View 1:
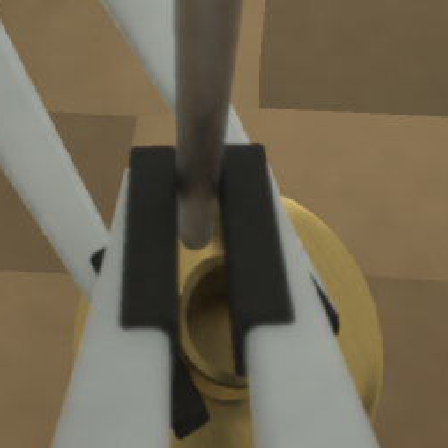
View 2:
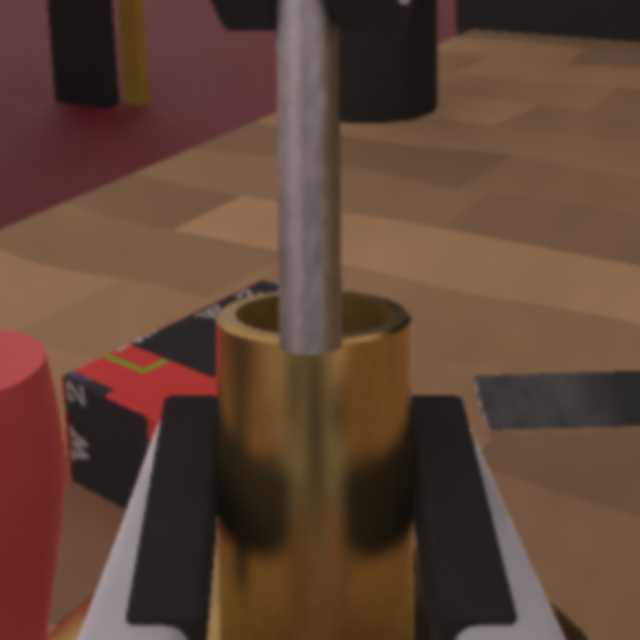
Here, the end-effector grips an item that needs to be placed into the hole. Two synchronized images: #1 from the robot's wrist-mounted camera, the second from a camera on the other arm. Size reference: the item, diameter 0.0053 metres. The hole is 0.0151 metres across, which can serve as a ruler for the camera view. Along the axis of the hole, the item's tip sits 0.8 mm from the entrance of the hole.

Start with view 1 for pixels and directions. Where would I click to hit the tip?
x=195, y=232

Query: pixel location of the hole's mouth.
x=236, y=316

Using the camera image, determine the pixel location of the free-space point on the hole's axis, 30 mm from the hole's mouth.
x=248, y=284

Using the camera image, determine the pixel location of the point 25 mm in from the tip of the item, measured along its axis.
x=197, y=193

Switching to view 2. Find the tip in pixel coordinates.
x=310, y=345

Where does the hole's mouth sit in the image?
x=313, y=312

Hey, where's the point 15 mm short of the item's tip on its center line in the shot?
x=309, y=168

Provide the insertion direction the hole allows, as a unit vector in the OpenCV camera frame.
[0.01, 1.00, 0.02]

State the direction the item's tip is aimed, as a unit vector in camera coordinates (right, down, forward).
[0.01, 1.00, 0.02]

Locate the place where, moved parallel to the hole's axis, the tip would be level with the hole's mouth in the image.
x=310, y=354

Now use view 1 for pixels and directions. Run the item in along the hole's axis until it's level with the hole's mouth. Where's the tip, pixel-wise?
x=195, y=233

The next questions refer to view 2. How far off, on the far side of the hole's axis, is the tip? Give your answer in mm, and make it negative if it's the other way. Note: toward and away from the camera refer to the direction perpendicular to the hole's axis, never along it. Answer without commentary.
-13.2

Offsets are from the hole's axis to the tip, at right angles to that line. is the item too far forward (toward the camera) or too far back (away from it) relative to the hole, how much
too far forward, 13.2 mm
